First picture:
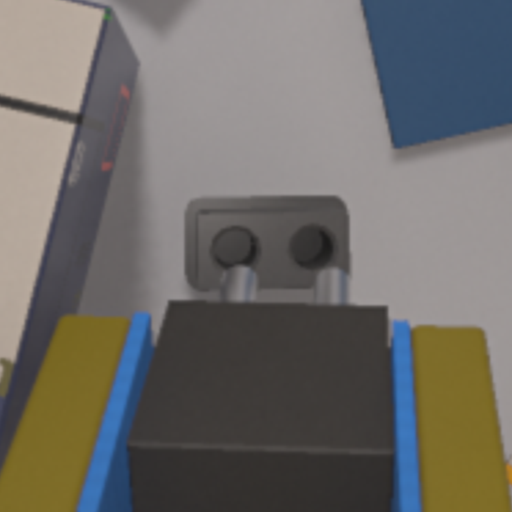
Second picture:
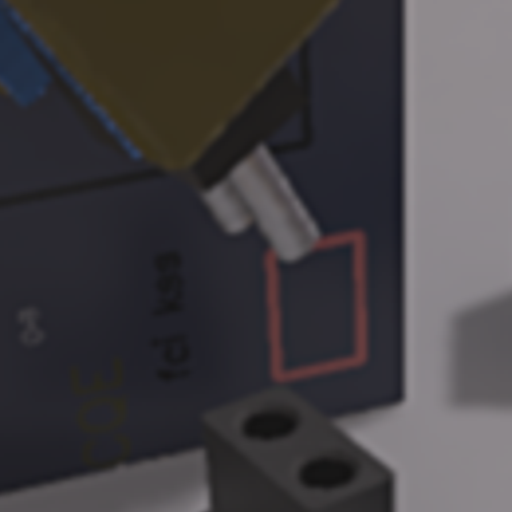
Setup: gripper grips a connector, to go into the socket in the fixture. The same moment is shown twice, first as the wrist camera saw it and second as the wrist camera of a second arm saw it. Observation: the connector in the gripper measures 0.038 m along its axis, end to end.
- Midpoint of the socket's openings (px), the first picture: [274, 250]
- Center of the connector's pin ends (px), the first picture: [286, 282]
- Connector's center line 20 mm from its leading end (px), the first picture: [275, 380]
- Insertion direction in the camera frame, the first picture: [-0.12, 0.06, 0.99]
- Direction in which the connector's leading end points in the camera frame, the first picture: [0.04, -0.37, 0.93]
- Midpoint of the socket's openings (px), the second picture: [296, 444]
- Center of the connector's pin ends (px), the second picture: [268, 230]
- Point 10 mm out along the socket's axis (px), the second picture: [292, 368]
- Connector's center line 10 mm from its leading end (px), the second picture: [219, 156]
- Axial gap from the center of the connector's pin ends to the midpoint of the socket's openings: 26.9 mm
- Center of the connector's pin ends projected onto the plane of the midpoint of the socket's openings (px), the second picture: [279, 446]
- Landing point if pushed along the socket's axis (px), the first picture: [270, 262]
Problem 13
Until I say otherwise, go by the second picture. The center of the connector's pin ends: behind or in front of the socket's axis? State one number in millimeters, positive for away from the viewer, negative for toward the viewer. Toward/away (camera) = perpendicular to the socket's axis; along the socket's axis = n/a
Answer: -0.3
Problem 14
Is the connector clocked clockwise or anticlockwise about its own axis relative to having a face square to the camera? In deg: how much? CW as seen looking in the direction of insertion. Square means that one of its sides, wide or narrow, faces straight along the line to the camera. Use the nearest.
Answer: Anticlockwise, 16.4 deg
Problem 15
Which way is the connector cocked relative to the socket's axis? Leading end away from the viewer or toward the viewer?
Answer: Away
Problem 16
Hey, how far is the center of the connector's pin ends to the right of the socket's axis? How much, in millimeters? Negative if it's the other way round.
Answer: -1.9
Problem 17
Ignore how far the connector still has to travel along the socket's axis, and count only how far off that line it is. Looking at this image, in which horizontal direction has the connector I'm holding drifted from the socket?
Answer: To the left.
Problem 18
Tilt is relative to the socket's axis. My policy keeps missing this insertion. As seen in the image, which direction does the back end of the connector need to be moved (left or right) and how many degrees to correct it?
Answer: Right, 26.6 degrees
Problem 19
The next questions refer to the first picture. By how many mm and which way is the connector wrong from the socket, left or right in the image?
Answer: 0.7 mm left
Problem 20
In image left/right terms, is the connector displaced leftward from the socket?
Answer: Yes
